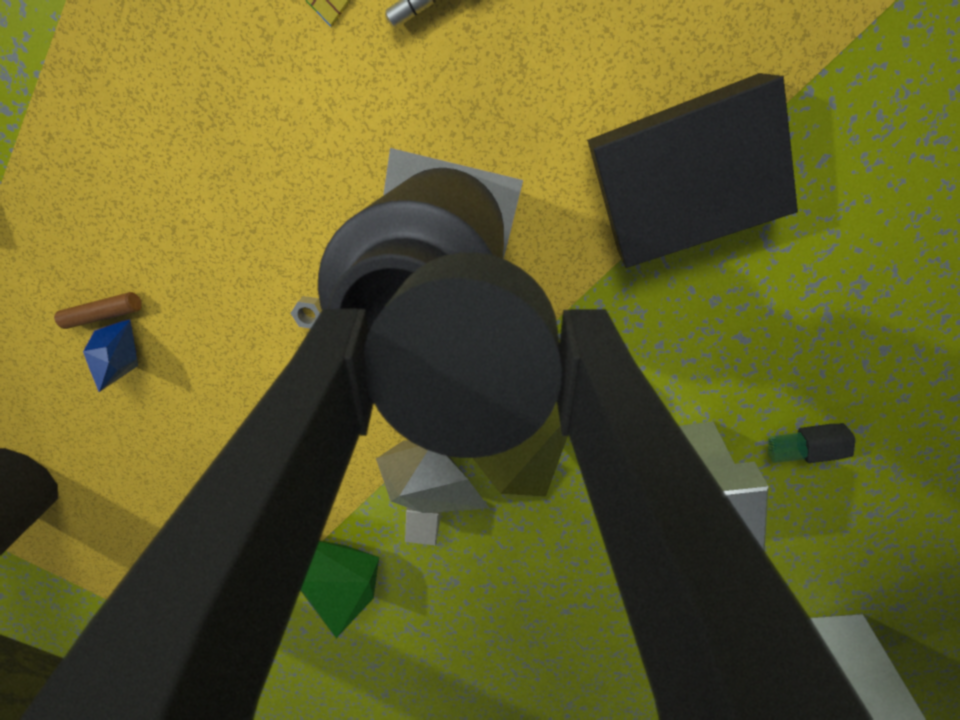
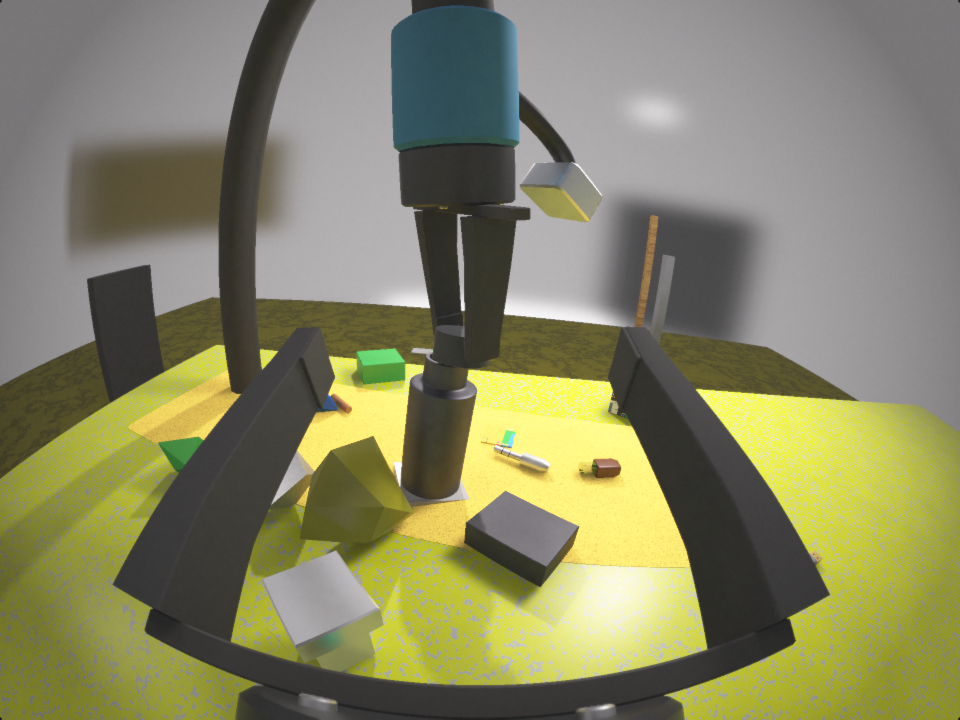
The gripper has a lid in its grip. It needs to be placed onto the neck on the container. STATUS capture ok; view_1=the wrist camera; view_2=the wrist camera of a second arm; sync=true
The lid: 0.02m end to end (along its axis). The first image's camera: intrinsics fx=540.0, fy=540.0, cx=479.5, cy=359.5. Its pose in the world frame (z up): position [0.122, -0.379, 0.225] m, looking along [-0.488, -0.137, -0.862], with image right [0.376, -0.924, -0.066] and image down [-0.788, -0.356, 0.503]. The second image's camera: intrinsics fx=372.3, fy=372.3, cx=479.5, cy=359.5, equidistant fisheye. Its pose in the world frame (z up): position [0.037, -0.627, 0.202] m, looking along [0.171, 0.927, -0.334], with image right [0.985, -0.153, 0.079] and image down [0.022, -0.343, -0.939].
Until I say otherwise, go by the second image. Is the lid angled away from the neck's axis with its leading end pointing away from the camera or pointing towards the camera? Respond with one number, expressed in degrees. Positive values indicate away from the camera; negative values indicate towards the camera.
-3
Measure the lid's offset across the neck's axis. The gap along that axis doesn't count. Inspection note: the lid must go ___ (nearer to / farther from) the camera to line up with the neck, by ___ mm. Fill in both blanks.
Farther from, 16 mm
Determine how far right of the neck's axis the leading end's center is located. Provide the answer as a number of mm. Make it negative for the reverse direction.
9
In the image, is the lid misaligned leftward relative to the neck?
No
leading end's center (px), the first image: [472, 336]
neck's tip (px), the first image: [395, 323]
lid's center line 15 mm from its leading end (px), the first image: [463, 364]
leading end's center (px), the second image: [460, 359]
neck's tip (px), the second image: [447, 358]
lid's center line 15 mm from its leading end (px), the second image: [463, 338]
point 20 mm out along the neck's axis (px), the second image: [451, 331]
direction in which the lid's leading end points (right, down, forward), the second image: [-0.14, 0.96, 0.26]
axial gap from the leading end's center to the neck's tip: 6 mm
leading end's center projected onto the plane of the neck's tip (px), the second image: [459, 367]
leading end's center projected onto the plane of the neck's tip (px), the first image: [473, 327]
